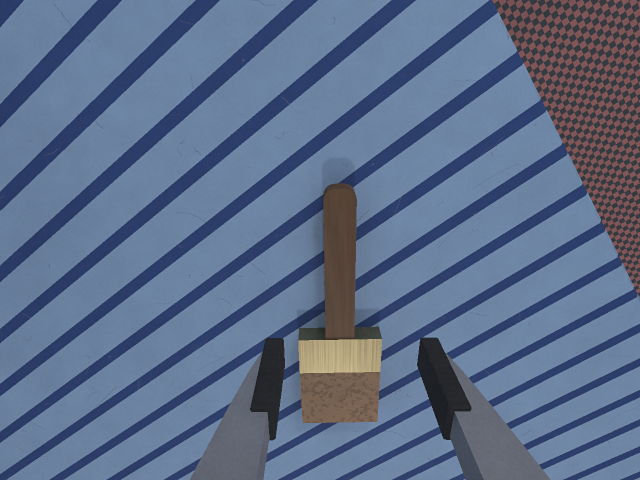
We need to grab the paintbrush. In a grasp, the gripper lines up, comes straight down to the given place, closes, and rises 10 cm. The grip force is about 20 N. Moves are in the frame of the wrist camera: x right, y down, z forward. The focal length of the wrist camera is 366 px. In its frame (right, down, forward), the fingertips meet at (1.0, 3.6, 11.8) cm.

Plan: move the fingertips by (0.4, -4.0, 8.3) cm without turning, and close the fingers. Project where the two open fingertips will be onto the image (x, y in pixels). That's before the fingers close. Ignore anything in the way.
(306, 232) and (384, 232)

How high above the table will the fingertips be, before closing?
1.5 cm

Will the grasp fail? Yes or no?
Yes

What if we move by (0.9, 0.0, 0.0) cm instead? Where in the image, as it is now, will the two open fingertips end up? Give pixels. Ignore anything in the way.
(312, 353) and (445, 353)
